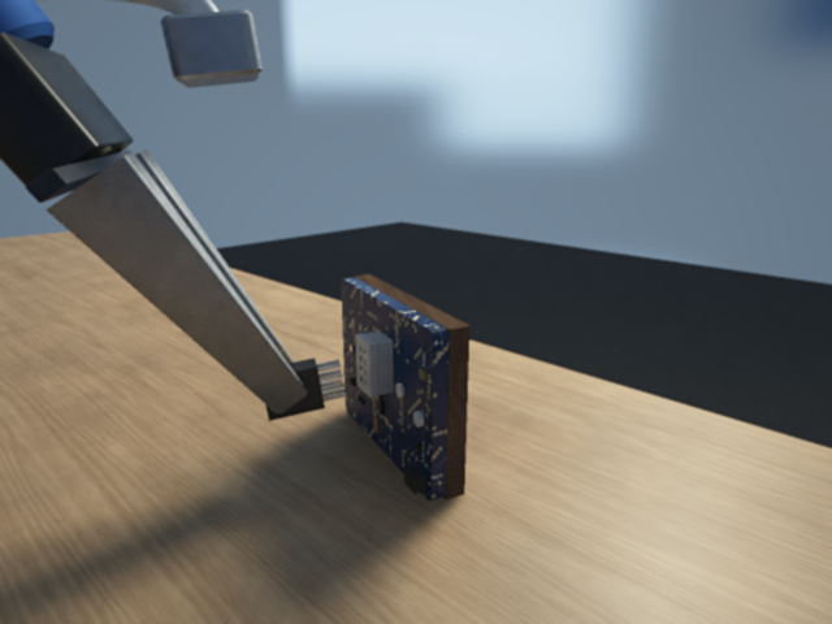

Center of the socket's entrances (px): (362, 365)
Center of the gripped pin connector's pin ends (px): (342, 377)
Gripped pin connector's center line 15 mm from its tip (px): (310, 384)
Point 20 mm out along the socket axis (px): (322, 373)
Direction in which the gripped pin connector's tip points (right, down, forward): [0.96, -0.19, 0.22]
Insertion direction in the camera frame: [0.88, -0.13, 0.45]
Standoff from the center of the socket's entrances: 8.9 mm
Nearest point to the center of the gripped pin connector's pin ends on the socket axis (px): (345, 369)
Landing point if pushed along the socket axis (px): (360, 374)

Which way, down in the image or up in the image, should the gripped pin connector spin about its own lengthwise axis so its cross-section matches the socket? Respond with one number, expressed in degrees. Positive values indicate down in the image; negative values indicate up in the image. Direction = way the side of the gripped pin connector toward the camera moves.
0

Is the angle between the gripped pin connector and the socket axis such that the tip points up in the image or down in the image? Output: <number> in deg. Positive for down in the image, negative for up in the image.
-1

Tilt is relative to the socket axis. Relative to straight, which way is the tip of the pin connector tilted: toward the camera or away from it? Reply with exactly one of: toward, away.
toward

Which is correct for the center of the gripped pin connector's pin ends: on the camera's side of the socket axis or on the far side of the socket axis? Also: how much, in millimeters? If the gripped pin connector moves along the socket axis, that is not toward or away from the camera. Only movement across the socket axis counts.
Far side, 6.0 mm

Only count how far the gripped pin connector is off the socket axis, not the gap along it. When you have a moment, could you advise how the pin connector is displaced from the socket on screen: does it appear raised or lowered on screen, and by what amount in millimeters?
Lowered, 3.8 mm

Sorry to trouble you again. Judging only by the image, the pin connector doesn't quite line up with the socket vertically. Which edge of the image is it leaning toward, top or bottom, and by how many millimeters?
Bottom, 3.8 mm
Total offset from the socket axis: 7.1 mm
